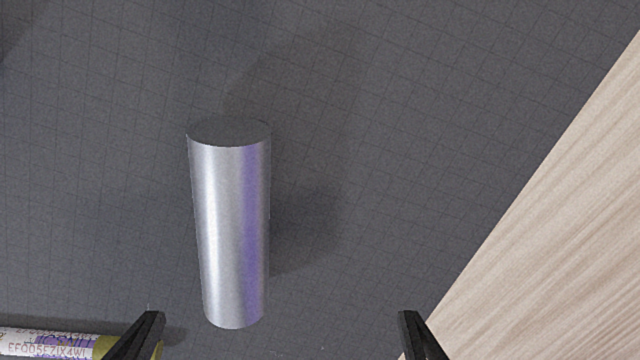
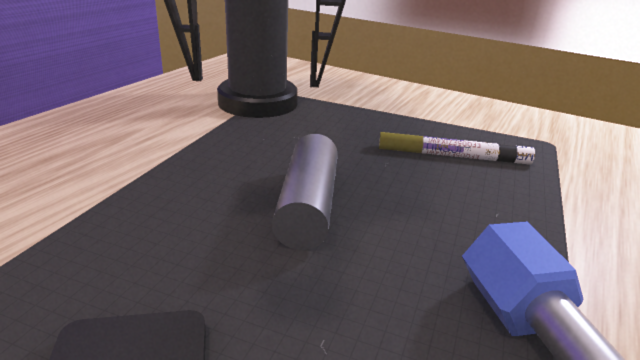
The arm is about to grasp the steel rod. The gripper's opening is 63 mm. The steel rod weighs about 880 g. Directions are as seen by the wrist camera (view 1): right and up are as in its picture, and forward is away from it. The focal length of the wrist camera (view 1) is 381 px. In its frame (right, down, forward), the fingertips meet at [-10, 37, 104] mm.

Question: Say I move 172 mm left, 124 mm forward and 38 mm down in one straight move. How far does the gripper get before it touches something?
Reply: All the way

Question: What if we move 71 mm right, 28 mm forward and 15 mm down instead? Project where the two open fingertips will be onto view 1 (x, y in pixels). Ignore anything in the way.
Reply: [404, 331] and [586, 330]

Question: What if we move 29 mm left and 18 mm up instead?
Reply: [61, 249] and [292, 248]
